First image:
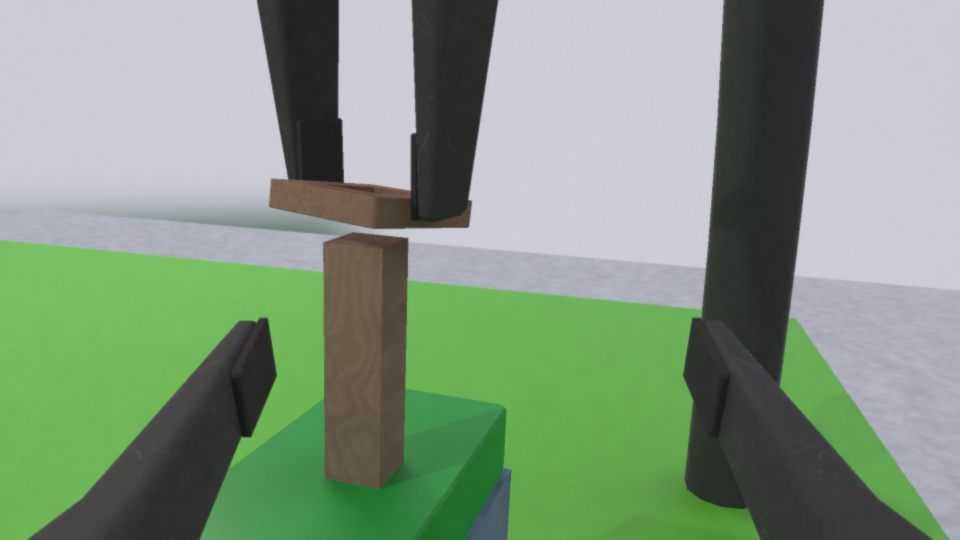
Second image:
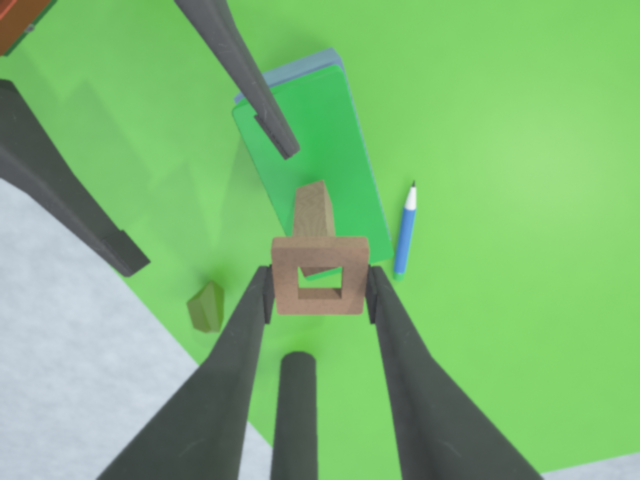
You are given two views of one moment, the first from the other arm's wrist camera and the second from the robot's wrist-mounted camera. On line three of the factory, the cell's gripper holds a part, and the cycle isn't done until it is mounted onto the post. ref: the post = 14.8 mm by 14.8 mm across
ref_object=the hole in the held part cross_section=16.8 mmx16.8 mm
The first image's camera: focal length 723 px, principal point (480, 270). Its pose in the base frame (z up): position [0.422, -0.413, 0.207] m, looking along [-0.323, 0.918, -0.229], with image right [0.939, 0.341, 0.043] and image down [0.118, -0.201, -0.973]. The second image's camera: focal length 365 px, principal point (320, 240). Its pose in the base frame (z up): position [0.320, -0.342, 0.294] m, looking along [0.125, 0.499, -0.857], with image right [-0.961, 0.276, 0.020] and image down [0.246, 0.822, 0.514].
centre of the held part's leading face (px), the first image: (371, 217)
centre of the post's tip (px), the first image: (367, 239)
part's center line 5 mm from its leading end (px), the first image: (373, 196)
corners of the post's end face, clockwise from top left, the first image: (323, 242), (353, 232), (408, 237), (382, 248)
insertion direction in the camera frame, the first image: [-0.04, 0.97, 0.23]
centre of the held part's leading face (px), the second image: (319, 271)
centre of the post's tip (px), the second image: (315, 258)
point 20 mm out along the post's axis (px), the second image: (315, 290)
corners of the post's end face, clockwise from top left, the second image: (291, 248), (327, 237), (338, 267), (304, 277)
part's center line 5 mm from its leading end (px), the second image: (320, 280)
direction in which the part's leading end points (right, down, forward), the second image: [0.00, -0.60, 0.80]
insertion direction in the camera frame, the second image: [-0.02, -0.51, 0.86]
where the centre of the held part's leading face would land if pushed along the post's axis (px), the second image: (319, 264)
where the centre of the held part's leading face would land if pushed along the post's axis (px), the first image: (371, 237)
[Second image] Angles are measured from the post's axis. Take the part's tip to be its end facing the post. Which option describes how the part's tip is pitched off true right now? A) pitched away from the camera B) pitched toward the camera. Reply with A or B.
B
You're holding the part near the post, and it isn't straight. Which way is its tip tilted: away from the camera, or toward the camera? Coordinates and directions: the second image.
toward
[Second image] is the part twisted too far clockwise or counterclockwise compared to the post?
clockwise
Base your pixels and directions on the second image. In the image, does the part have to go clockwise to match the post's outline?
No.
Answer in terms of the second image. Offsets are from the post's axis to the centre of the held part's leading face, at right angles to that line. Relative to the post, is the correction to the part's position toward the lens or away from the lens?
Toward the lens
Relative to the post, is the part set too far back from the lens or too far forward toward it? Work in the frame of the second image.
Too far back from the lens, 3.2 mm.
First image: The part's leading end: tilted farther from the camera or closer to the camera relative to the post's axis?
closer
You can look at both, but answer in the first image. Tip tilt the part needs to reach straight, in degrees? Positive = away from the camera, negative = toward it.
+4°
